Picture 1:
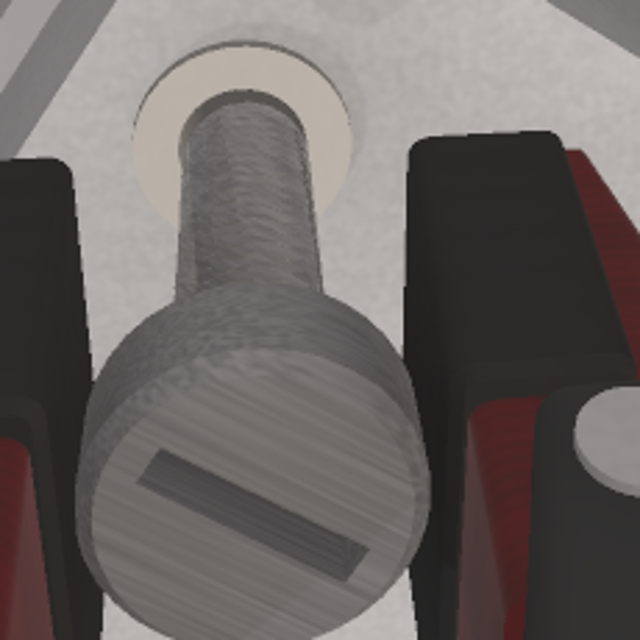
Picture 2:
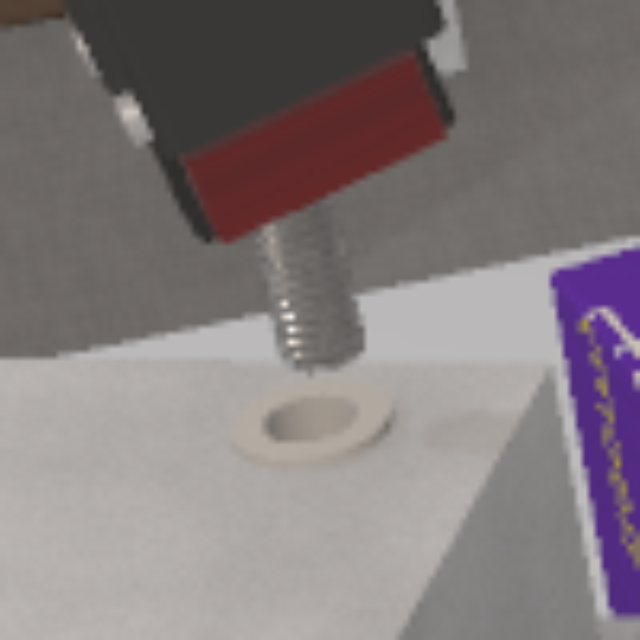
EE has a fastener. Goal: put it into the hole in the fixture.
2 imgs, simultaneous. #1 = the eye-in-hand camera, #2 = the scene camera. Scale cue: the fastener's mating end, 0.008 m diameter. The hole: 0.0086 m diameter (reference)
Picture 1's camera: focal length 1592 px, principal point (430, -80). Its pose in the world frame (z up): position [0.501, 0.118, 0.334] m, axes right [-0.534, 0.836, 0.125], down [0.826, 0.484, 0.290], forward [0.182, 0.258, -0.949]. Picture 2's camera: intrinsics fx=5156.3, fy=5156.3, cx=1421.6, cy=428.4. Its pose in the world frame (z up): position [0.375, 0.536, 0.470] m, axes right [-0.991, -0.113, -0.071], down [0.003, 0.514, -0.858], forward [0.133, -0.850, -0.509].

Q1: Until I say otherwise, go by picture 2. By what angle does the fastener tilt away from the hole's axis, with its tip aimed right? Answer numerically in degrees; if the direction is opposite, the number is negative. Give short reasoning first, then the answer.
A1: Tip at (323, 353)
10 mm back along its center line: (303, 257)
If it were straight, that would be at (304, 257)
The difference has a component of 0.2 px left
At about 11.25 px/mm, that's 0.2 / 11.25 = 0.0 mm
Its back end leans asin(0.0 / 10) = 0° that way
Final answer: 0
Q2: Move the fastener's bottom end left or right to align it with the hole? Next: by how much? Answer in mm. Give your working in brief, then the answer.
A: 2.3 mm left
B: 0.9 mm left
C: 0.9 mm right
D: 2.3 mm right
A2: Tip at (323, 353), hole at (311, 418)
Gap along the axis ≈ 6.4 mm
Pushed straight in, it lands at (336, 412)
Its miss has a component of 25.9 px right
Scale that way ≈ 11.07 px/mm
Offset = 25.9 / 11.07 = 2.3 mm
Final answer: A
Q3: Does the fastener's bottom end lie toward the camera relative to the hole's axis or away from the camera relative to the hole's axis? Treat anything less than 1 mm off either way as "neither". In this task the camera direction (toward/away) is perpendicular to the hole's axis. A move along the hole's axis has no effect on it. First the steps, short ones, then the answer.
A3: Picture 2: tip at (323, 353), hole at (311, 418)
Picture 1: tip at (246, 157), hole at (243, 148)
Let g be the gap along the axis, d the offset away from picture 2's camera, and s the offset to the right in picture 2
s ≈ 2.3 mm
In picture 2 it looks 5.7 mm out along the axis: 0.88 g + 0.48 d = 5.7
In picture 1 it looks 0.2 mm across the axis (right is positive): -0.99 d + 0.17 s = 0.2
Solving: g = 6.4 mm, d = 0.2 mm
Final answer: neither
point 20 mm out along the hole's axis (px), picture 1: (248, 301)
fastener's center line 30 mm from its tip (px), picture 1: (253, 443)
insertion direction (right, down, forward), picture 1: [-0.13, -0.29, 0.95]
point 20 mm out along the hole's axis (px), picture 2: (271, 228)
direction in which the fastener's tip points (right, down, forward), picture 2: [0.07, 0.86, 0.51]
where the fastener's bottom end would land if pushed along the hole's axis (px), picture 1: (244, 116)
